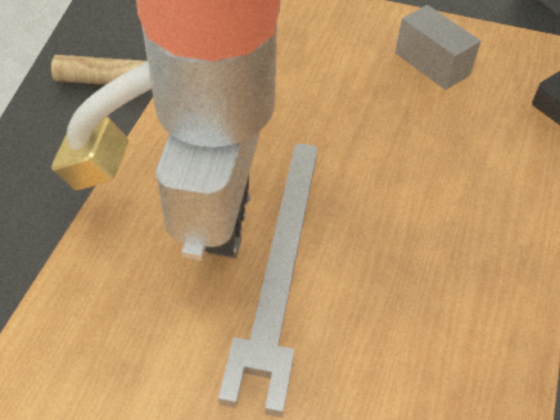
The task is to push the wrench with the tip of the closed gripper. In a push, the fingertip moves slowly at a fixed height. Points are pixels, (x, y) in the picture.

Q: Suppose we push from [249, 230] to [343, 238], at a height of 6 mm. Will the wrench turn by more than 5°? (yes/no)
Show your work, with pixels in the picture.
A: In the picture, it goes mostly right.
The center of mass is at [279, 273].
The push's line passes above the center of mass.
Pushing right, above the center of mass, turns it clockwise.
Answer: yes
